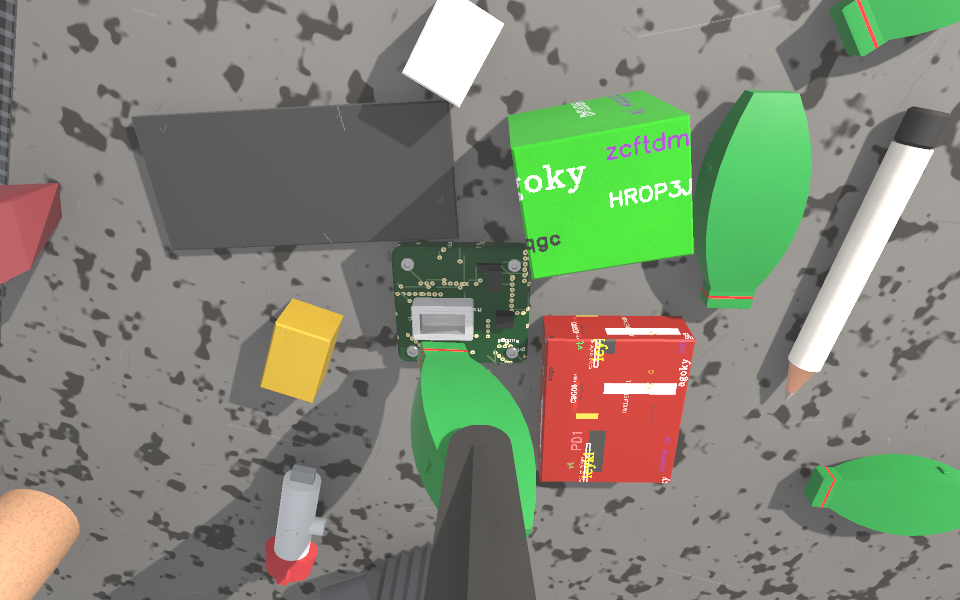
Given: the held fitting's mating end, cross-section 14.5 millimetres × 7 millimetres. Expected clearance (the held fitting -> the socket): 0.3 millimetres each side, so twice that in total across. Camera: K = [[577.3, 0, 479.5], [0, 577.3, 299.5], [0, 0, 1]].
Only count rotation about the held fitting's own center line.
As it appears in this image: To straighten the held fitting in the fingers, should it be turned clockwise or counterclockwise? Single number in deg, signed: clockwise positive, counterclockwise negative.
-14
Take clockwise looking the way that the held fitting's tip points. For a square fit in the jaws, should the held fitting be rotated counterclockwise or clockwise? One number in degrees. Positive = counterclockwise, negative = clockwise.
14
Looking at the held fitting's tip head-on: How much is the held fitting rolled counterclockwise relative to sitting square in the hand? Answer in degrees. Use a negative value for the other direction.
14
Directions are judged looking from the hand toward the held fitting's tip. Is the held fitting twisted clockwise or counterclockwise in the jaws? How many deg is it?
14° clockwise
